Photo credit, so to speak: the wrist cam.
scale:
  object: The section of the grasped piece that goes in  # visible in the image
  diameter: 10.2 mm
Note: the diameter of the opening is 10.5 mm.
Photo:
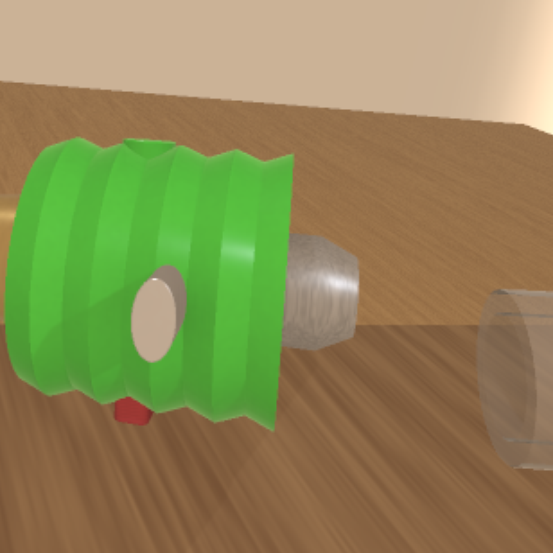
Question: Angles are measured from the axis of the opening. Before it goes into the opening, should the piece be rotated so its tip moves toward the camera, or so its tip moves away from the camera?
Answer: It should be rotated so its tip moves away from the camera.

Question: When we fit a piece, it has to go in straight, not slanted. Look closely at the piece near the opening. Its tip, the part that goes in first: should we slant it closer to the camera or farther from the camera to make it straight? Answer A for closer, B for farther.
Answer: B

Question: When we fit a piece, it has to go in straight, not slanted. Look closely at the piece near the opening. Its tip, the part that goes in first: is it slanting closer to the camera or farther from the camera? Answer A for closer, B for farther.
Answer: A

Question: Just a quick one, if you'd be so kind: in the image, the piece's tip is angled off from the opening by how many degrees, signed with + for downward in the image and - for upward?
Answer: +4°

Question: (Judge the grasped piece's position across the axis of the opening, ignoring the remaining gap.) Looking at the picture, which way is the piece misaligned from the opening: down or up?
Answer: Up
